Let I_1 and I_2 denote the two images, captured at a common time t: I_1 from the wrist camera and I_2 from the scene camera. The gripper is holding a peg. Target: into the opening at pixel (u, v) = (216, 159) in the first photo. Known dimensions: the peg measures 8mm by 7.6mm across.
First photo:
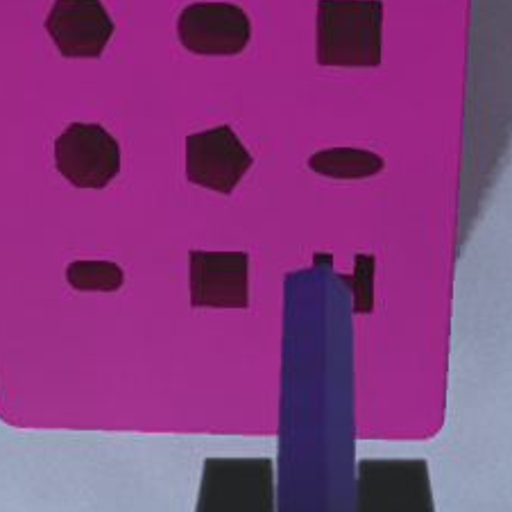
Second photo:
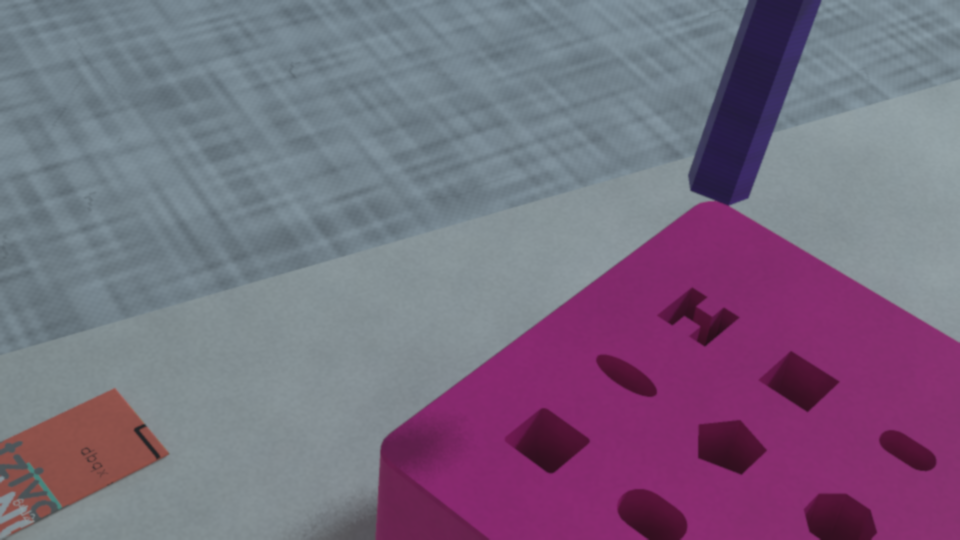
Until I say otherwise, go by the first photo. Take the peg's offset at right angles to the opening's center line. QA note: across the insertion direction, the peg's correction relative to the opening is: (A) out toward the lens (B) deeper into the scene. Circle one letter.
A

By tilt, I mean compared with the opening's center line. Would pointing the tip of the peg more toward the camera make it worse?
Yes

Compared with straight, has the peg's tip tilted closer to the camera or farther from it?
Closer to the camera.

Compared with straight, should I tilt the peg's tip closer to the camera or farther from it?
Farther from the camera.

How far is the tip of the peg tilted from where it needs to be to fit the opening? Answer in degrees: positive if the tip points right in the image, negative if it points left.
-7°

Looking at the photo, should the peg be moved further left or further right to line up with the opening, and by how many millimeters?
Further left, 15.9 mm

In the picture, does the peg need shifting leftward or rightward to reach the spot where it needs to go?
It needs shifting leftward.
